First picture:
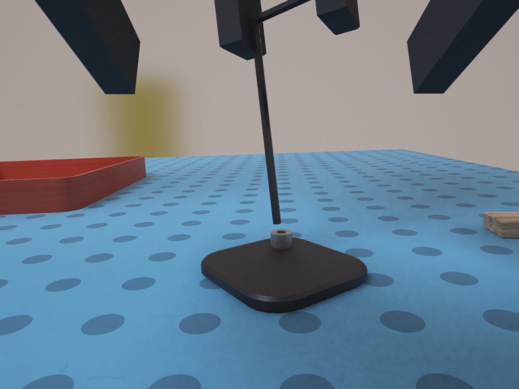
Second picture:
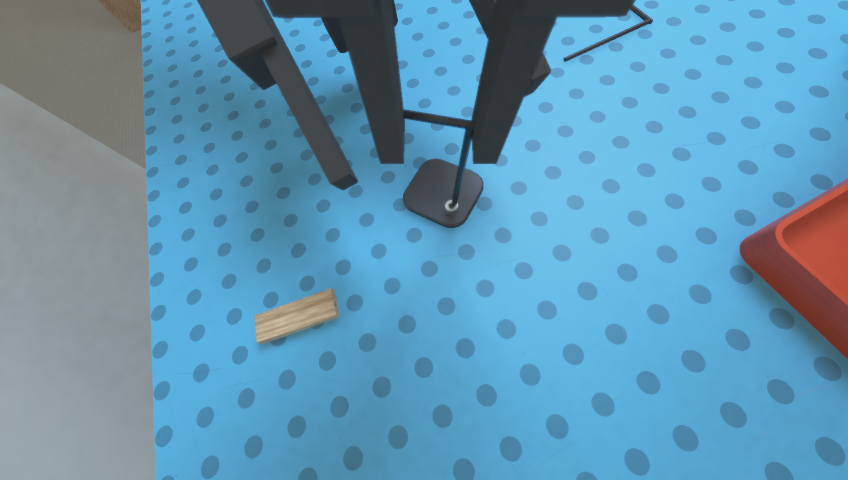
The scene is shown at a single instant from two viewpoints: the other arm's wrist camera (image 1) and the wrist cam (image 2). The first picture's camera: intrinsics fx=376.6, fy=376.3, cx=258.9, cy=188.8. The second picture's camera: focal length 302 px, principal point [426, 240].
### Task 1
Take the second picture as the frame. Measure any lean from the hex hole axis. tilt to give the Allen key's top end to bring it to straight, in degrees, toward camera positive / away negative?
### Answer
-6°

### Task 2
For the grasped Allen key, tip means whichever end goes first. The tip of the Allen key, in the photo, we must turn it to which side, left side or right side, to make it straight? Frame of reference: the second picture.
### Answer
right

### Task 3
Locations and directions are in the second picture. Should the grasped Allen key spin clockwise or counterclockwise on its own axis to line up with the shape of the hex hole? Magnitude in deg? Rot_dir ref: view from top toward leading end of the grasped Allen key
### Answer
Can't tell exactly from this view: somewhere between 39° clockwise and 10° counterclockwise. A closer look or another angle would help.
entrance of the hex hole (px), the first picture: [281, 231]
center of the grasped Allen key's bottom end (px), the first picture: [277, 223]
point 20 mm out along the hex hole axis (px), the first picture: [279, 174]
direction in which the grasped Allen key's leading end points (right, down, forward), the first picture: [0.11, 0.99, 0.02]
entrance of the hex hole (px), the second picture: [451, 205]
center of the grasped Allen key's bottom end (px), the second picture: [454, 203]
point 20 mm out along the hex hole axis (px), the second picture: [449, 187]
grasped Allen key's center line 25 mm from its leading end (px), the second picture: [458, 183]
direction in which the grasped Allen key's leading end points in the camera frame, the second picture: [0.00, 0.28, 0.96]
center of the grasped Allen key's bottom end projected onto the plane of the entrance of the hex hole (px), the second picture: [454, 205]
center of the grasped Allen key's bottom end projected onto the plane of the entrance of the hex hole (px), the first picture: [277, 231]
